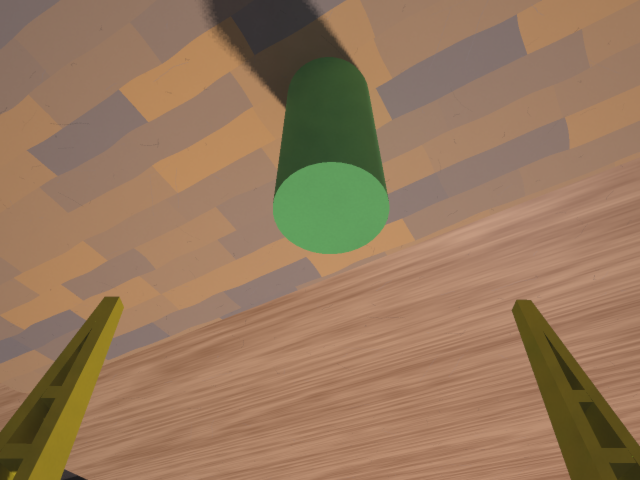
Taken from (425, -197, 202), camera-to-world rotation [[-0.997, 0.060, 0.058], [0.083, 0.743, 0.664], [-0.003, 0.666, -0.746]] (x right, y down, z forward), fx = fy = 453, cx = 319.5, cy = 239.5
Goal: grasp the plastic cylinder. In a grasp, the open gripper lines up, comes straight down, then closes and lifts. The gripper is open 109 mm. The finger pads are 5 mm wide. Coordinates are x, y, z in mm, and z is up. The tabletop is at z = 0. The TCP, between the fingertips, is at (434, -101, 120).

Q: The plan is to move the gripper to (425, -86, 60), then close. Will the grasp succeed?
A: No
